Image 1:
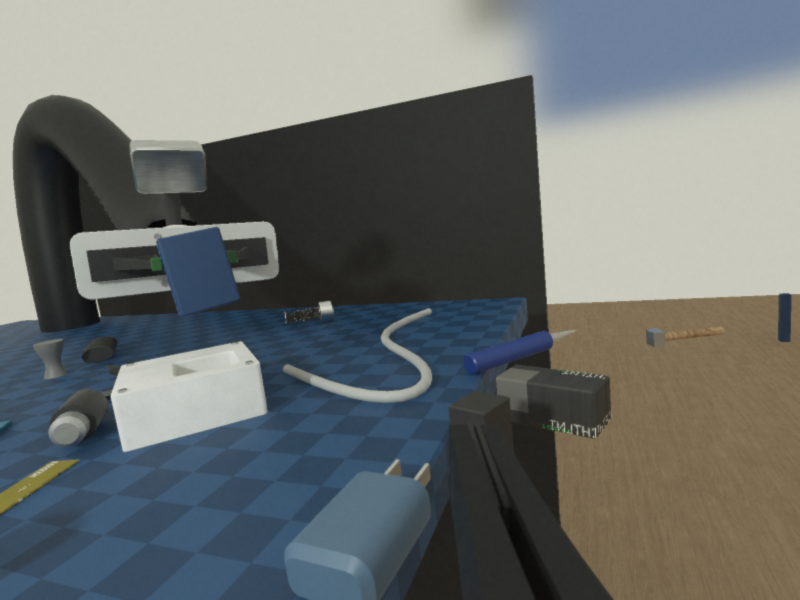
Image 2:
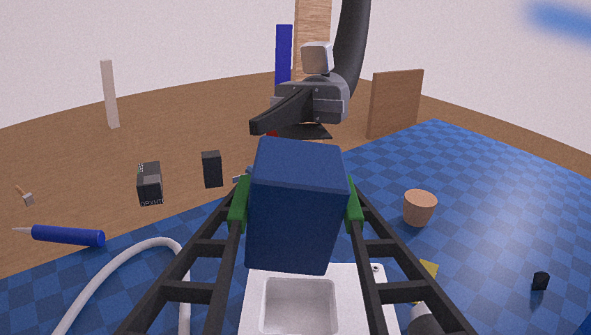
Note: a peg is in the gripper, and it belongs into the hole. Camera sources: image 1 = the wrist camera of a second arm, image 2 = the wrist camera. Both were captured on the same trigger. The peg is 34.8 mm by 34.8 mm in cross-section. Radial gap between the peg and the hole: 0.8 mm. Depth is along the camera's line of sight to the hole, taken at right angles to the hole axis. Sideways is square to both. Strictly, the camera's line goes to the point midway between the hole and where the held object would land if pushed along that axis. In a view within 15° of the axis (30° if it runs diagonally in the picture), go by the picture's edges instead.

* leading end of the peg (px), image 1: [209, 308]
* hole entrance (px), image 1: [205, 362]
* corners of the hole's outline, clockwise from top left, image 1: [173, 363], [231, 350], [239, 362], [174, 376]
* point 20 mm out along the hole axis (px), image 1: [199, 332]
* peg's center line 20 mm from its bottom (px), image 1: [199, 276]
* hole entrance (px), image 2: [298, 304]
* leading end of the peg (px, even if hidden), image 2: [285, 245]
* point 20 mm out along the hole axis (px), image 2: [300, 278]
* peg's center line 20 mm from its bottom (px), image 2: [291, 212]
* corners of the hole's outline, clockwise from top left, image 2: [266, 277], [332, 280], [336, 334], [259, 331]
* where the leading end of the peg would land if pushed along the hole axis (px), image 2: [284, 294]
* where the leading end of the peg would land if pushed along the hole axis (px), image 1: [219, 362]
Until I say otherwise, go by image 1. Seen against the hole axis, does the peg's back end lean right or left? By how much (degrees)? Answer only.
6.6° left
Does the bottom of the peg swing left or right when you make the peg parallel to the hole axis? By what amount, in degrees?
6.6° left
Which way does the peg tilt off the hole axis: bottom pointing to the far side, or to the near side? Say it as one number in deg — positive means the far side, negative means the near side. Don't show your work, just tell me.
-4.6
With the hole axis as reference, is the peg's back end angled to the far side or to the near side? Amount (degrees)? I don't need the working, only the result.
4.6° to the far side
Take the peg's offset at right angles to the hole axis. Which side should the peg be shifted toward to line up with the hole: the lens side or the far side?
the far side
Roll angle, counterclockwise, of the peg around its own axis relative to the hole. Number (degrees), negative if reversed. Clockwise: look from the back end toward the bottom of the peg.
1.2
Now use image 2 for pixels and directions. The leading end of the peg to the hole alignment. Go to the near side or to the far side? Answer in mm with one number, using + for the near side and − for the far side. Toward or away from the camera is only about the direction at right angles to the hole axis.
6.4
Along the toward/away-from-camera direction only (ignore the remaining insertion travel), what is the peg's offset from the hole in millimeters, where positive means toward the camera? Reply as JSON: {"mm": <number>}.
{"mm": -6.4}
